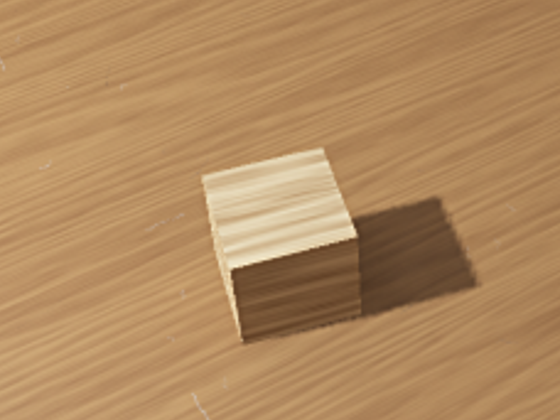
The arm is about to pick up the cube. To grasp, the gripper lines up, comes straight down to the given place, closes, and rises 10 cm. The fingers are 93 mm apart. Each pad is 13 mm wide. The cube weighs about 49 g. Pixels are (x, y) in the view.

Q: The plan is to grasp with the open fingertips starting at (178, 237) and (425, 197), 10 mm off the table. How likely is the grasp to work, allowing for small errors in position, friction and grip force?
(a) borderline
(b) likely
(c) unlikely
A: b
